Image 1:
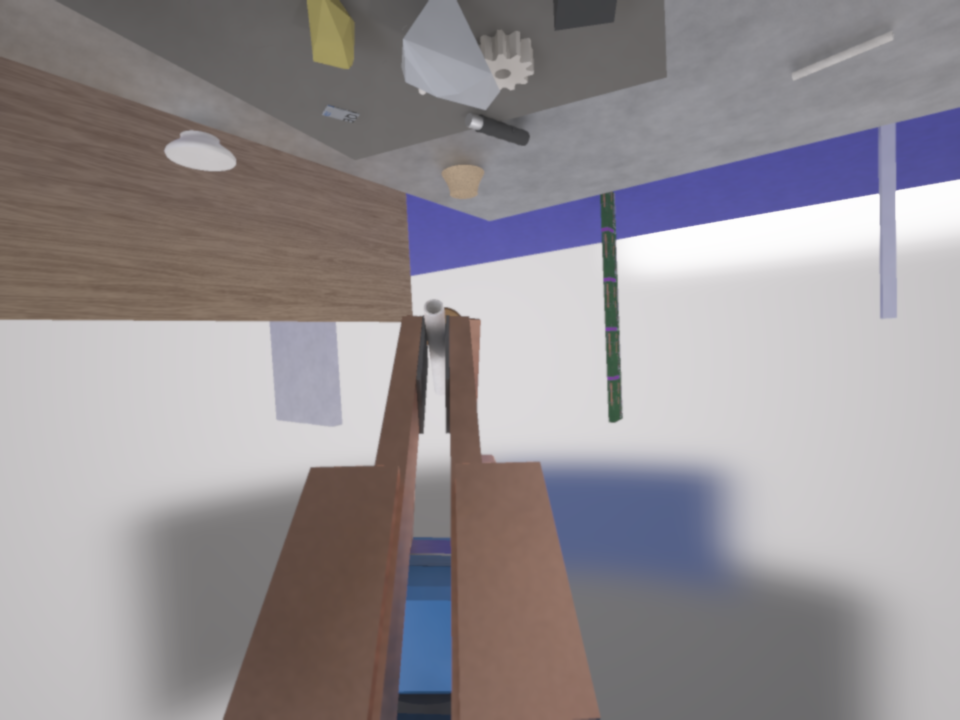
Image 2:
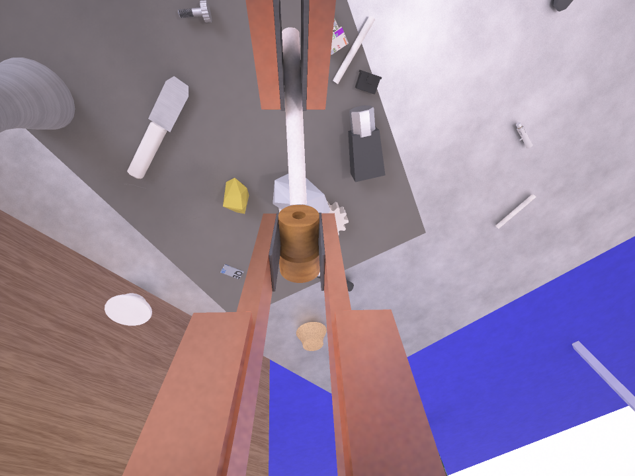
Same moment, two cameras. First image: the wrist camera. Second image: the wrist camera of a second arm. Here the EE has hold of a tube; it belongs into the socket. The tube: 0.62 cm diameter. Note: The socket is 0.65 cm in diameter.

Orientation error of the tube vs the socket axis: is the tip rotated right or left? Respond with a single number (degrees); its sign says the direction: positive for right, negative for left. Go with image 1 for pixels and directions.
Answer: 1
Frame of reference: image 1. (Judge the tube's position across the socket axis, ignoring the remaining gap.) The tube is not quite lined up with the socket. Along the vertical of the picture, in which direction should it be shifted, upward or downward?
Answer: Upward
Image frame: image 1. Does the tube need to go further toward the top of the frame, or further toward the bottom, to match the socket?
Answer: Further toward the top
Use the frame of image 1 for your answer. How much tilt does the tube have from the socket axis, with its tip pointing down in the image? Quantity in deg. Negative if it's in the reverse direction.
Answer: 34
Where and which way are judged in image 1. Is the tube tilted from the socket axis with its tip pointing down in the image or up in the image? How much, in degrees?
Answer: Down, 34°
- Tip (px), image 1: (441, 389)
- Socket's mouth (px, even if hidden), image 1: (442, 330)
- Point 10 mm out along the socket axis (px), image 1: (442, 331)
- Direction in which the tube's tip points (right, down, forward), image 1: [-0.04, 0.47, 0.88]
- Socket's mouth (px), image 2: (298, 215)
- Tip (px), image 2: (298, 204)
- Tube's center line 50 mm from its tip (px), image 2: (291, 62)
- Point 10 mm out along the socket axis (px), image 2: (298, 196)
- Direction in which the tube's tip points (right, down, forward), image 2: [0.04, 1.00, 0.08]
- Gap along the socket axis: 20 mm
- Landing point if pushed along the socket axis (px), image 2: (299, 247)
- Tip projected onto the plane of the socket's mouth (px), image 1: (442, 381)
